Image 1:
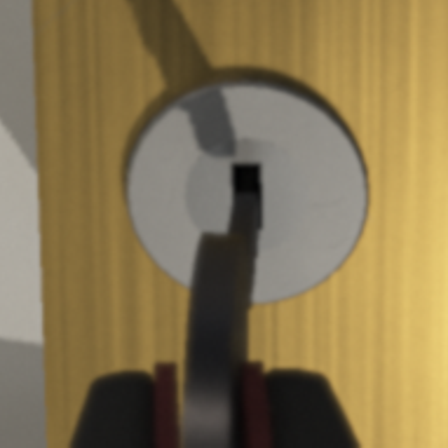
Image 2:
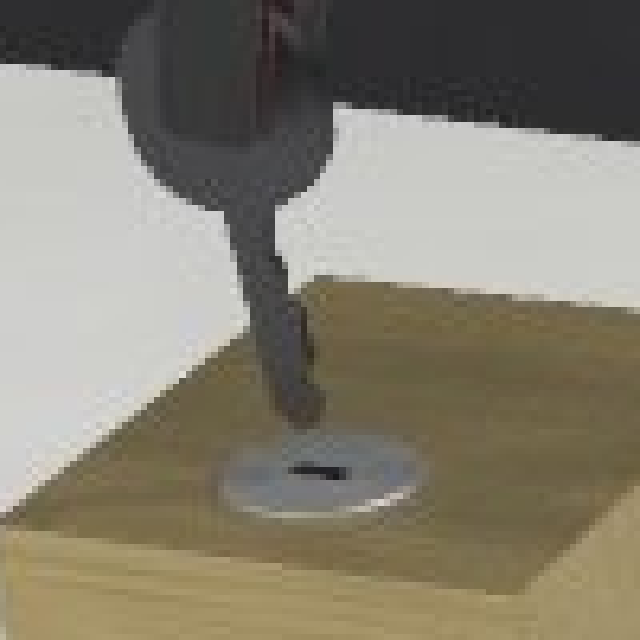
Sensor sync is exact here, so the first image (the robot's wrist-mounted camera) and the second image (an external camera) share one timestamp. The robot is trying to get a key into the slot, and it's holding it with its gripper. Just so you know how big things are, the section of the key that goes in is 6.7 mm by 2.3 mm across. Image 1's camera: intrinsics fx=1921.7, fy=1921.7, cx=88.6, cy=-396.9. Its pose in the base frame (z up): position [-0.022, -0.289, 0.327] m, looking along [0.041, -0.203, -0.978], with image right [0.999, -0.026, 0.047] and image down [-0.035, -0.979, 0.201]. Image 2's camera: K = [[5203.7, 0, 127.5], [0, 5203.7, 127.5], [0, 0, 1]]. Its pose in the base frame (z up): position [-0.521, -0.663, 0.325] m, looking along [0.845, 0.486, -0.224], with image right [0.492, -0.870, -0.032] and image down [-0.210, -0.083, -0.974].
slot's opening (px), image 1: [246, 196]
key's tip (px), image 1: [247, 215]
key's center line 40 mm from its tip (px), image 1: [218, 408]
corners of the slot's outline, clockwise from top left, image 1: [231, 162], [261, 162], [262, 230], [232, 229]
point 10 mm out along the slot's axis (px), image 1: [247, 248]
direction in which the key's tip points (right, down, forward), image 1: [0.14, -0.07, 0.99]
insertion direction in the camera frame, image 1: [0.07, -0.20, 0.98]
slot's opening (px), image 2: [319, 471]
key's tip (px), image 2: [307, 425]
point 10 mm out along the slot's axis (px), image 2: [312, 393]
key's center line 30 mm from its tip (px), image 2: [247, 191]
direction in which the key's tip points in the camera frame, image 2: [0.24, 0.92, 0.30]
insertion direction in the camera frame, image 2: [0.09, 0.94, 0.32]
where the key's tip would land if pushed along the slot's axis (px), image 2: [311, 470]
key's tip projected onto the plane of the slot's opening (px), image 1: [247, 186]
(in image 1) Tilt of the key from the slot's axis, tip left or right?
right
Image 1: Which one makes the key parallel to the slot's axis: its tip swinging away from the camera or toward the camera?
toward
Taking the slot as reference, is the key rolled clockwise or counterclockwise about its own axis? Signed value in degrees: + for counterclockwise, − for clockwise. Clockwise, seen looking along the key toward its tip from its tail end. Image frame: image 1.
0
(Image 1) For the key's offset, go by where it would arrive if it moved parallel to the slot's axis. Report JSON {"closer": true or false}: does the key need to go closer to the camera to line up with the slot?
{"closer": false}
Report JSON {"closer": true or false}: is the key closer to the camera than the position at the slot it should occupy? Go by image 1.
{"closer": true}
